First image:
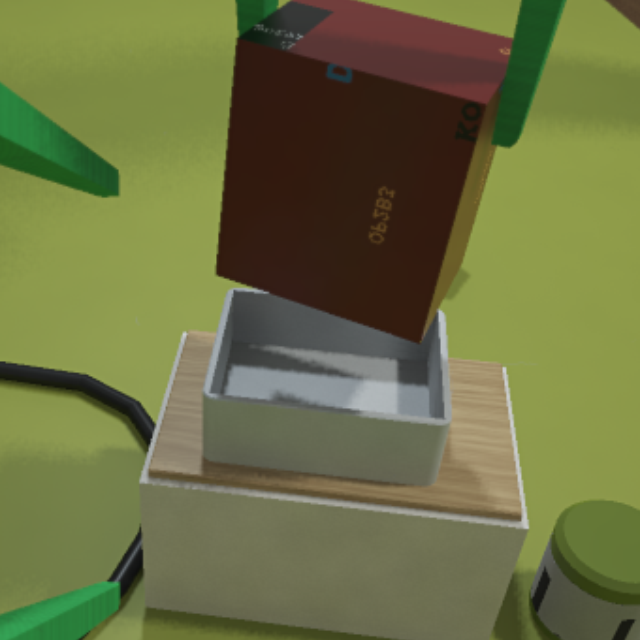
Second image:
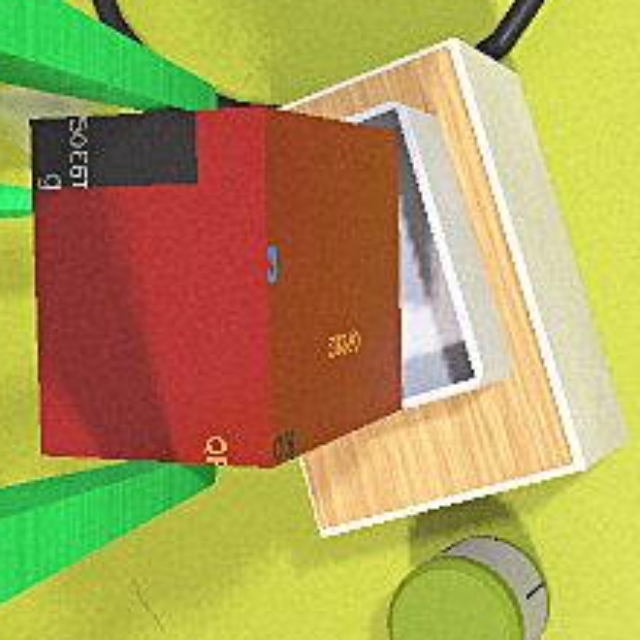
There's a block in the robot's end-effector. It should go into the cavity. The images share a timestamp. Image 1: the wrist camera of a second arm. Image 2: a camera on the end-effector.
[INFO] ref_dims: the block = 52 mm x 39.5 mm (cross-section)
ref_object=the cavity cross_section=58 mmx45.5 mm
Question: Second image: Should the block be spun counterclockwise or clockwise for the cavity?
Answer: Counterclockwise
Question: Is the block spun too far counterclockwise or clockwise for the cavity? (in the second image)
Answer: Clockwise
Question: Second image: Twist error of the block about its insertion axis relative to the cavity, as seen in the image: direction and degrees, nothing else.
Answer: clockwise 17.2°
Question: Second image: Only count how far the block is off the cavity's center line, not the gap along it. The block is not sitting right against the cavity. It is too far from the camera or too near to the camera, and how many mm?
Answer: Too near to the camera, by 2.9 mm.
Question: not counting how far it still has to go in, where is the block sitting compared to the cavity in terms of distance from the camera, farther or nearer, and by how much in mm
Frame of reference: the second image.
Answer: nearer, 2.9 mm
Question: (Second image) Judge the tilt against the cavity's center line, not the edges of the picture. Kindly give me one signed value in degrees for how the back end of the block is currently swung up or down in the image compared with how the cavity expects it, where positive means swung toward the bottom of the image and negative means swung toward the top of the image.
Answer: +3.0°
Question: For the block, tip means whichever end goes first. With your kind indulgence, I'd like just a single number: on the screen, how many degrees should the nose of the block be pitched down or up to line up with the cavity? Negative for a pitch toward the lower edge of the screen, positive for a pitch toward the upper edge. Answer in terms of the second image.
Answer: -3.0°
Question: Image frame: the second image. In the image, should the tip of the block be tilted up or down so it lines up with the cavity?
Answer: down
